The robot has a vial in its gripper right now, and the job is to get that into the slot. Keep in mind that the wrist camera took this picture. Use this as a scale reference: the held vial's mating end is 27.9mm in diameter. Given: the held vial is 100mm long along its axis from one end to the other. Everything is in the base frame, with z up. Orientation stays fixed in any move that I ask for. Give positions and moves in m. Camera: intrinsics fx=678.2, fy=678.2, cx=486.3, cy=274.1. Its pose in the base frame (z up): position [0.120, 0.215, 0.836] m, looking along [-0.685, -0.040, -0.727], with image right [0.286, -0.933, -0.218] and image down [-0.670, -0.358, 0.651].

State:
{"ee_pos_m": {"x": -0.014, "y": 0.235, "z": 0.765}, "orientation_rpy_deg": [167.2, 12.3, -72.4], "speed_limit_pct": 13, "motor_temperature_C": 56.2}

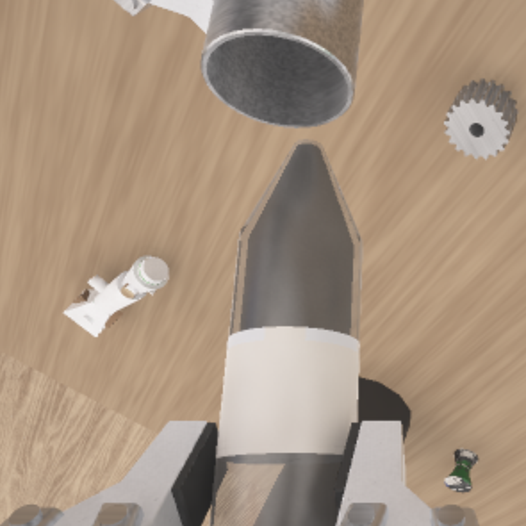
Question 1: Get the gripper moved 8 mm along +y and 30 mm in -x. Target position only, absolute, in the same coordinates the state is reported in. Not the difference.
{"x": -0.044, "y": 0.243, "z": 0.765}
